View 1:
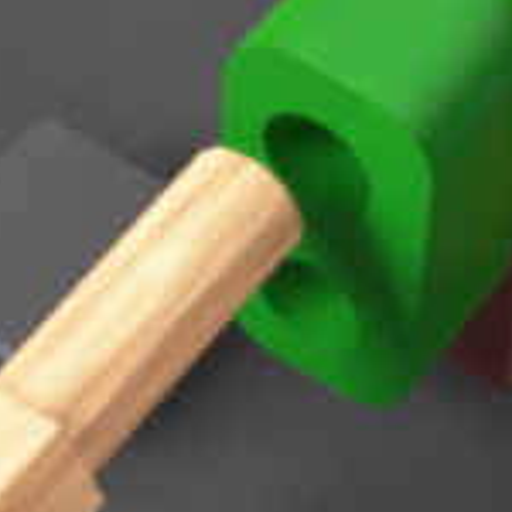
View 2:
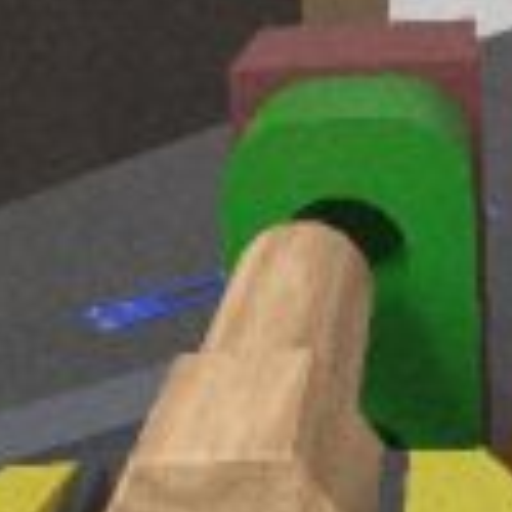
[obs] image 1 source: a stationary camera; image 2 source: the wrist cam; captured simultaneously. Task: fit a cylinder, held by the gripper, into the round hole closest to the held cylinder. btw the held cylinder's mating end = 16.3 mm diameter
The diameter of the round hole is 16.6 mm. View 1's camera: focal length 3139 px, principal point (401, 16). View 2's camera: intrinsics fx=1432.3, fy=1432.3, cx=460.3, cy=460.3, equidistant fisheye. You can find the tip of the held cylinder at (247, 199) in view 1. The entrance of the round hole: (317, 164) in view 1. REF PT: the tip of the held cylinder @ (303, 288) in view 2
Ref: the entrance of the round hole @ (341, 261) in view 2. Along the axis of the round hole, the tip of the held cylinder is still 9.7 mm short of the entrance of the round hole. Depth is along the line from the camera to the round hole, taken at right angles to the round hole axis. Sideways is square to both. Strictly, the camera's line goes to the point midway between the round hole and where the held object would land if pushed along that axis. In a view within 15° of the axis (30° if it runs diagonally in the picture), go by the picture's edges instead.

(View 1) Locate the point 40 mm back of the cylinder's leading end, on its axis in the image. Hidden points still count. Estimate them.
(50, 419)
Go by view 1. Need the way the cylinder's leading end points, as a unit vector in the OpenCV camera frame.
[0.55, -0.61, 0.57]
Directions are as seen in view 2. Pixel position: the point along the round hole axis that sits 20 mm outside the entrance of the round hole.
(329, 317)
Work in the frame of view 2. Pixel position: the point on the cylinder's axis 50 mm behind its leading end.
(250, 482)
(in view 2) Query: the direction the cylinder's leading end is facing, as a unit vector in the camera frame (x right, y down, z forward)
[-0.01, -0.44, 0.90]
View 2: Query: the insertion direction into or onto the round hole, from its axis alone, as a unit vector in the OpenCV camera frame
[-0.01, -0.44, 0.90]
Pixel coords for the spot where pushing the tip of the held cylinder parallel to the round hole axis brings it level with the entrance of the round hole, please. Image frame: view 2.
(310, 262)
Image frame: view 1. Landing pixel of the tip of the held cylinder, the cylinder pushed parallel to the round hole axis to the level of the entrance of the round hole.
(291, 150)
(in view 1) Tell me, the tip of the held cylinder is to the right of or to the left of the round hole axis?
left
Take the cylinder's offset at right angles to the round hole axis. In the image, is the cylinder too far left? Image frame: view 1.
Yes
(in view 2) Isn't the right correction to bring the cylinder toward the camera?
Yes
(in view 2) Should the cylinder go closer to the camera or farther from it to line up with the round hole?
Closer
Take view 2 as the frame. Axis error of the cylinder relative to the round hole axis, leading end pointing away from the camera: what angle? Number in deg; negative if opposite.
0.0
